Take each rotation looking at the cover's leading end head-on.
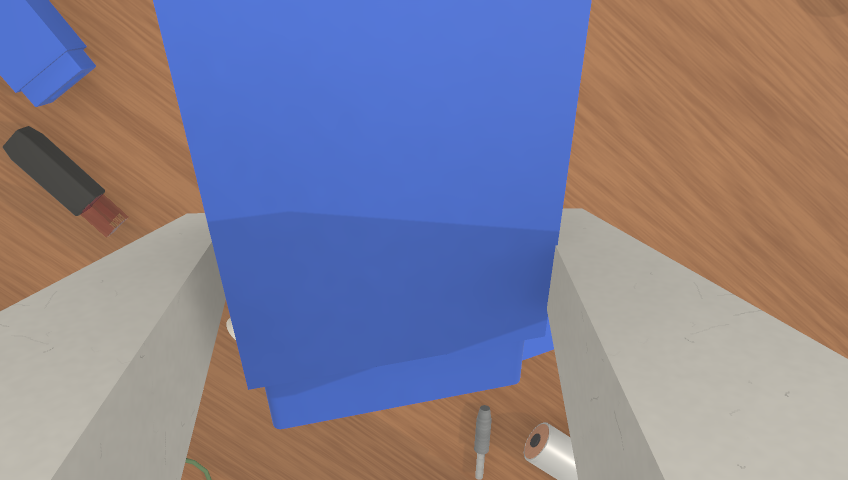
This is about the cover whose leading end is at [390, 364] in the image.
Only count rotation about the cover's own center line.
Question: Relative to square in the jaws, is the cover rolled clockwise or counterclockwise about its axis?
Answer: Clockwise
